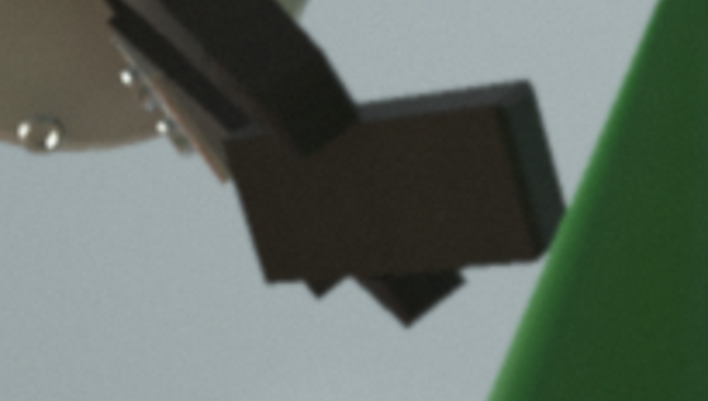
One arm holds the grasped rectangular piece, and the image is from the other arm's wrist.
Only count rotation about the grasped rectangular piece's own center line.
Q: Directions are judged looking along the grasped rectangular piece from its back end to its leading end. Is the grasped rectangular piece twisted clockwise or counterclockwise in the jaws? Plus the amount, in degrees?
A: counterclockwise, 22 deg
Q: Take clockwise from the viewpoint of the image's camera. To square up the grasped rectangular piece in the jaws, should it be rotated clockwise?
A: no
